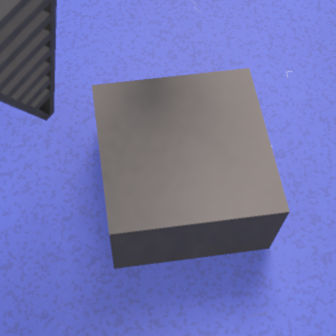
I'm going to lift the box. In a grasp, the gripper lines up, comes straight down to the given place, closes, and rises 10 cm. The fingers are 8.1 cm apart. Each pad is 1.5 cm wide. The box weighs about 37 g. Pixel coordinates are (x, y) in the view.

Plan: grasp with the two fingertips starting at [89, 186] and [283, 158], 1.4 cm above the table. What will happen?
It's held firmly, and lifts cleanly.
